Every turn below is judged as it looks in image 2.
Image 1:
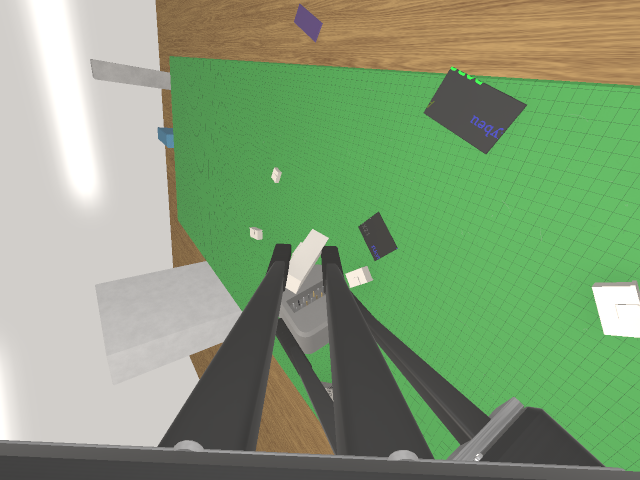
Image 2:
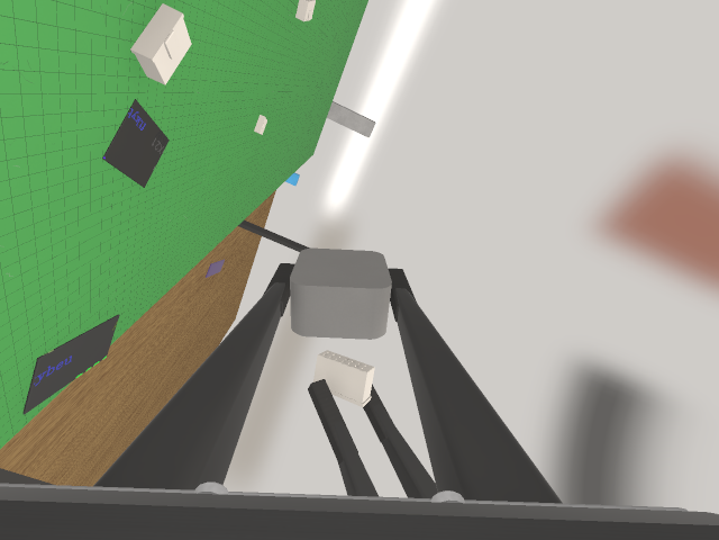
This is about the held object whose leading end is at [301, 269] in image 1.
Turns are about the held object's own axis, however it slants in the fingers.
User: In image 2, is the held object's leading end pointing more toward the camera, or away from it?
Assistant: toward
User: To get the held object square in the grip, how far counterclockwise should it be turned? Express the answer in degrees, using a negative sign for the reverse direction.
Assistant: -27
